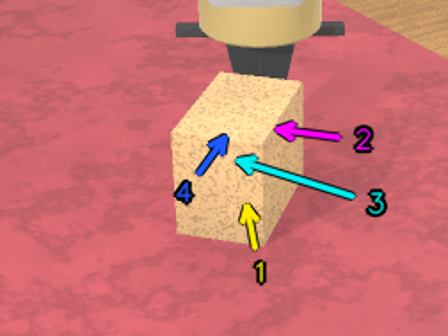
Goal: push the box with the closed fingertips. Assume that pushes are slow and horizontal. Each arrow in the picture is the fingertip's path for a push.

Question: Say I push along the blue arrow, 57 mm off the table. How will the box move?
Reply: It slides along with almost no turn.
